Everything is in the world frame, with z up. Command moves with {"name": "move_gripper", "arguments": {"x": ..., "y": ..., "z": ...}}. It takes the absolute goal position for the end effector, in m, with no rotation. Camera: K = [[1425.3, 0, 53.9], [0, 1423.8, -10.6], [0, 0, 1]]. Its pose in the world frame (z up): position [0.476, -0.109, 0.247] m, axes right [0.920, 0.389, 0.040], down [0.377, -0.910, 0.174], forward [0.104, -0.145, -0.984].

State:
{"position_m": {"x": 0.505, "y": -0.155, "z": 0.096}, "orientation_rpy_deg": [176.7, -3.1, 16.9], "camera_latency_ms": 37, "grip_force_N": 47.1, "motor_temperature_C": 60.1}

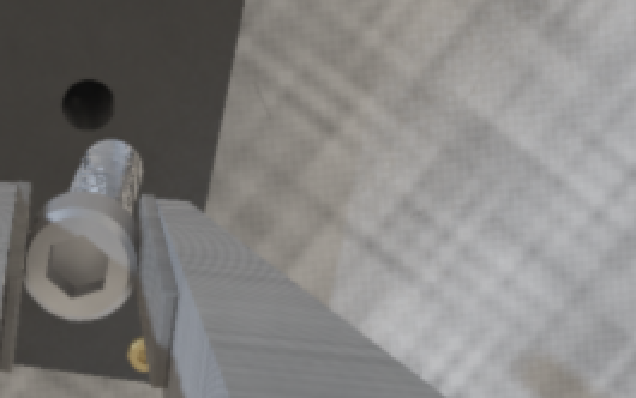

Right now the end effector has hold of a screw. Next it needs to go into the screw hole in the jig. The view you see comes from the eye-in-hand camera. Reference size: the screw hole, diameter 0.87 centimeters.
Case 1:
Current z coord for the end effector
0.096

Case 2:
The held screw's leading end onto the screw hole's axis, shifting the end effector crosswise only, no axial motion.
{"name": "move_gripper", "arguments": {"x": 0.506, "y": -0.158, "z": 0.096}}

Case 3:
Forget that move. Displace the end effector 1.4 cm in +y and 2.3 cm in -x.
{"name": "move_gripper", "arguments": {"x": 0.482, "y": -0.141, "z": 0.096}}
